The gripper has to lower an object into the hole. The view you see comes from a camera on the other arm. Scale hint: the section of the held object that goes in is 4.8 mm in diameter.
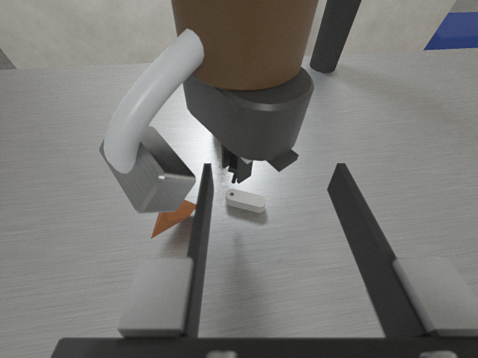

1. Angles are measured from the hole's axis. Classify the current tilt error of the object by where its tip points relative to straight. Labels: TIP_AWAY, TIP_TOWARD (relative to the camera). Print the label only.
TIP_AWAY
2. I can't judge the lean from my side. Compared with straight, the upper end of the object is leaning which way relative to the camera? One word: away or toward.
toward
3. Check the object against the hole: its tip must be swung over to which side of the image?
Right
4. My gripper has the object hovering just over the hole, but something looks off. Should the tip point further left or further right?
Further right.
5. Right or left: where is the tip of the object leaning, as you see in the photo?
left
